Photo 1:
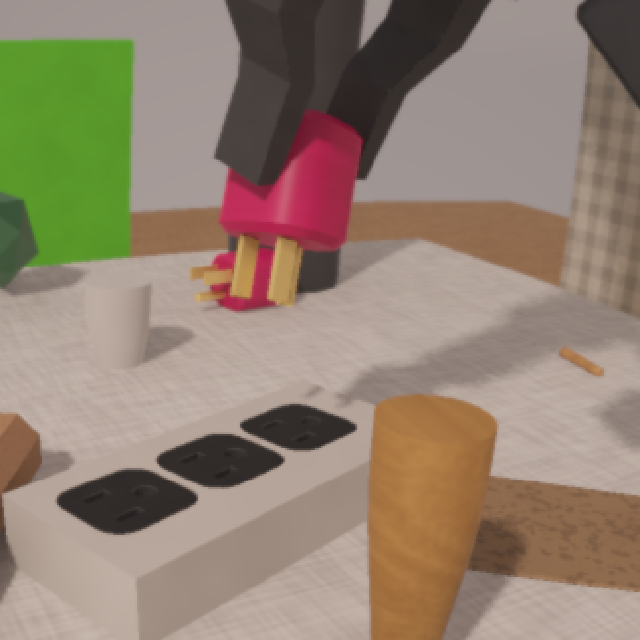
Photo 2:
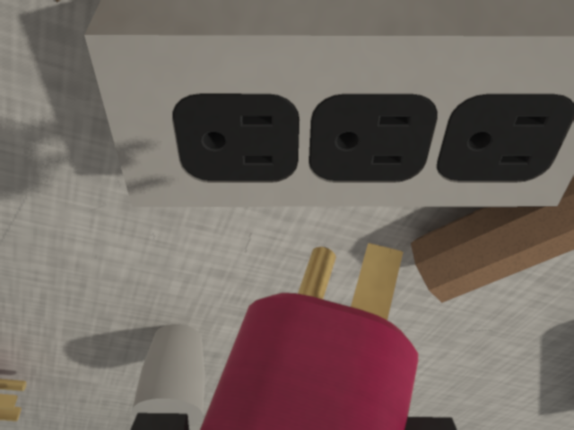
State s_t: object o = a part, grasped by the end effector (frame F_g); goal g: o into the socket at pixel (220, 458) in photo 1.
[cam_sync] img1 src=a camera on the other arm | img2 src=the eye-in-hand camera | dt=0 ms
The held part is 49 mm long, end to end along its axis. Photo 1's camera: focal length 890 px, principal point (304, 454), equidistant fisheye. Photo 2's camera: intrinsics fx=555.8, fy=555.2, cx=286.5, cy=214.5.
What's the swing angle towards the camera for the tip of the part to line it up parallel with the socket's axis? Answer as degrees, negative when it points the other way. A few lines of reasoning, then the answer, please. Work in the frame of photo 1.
If it were straight, the part would be seen about 75° from end-on
It's seen about 93° from end-on
Its rear end leans 93 - 75 = 18° further from the camera, so its tip points nearer to the camera
So: -18

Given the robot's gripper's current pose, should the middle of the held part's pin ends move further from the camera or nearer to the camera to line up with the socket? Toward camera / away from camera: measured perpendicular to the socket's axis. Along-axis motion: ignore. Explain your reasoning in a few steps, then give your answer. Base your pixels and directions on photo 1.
Photo 1: tip at (270, 302), socket at (220, 458)
Photo 2: tip at (354, 259), socket at (370, 141)
Let g be the gap along the axis, d the offset away from photo 1's camera, and s the offset to the right in photo 1
s ≈ 11.9 mm
In photo 1 it looks 41.0 mm out along the axis: 0.9 g + 0.43 d - 0.01 s = 41.0
In photo 2 it looks -6.9 mm across the axis (right is positive): -0.89 d - 0.46 s = -6.9
Solving: g = 44.9 mm, d = 1.6 mm
So: Nearer

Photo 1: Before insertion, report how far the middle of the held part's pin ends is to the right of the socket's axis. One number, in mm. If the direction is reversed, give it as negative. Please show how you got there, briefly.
Tip at (270, 302), socket at (220, 458)
Gap along the axis ≈ 44.8 mm
Pushed straight in, it lands at (263, 457)
Its miss has a component of 42.7 px to the right
Scale that way ≈ 3.59 px/mm
Offset = 42.7 / 3.59 = 11.9 mm
So: 11.9

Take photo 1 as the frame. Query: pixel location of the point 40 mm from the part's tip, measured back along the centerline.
(295, 155)

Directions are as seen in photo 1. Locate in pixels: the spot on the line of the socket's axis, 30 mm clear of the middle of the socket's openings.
(223, 356)

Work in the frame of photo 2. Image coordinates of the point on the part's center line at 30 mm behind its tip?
(310, 413)

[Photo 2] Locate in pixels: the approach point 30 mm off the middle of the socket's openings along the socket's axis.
(386, 228)

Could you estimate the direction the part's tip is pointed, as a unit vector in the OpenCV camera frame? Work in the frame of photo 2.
[0.30, -0.77, 0.56]

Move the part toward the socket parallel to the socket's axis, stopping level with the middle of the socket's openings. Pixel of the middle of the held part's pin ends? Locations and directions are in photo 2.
(337, 116)
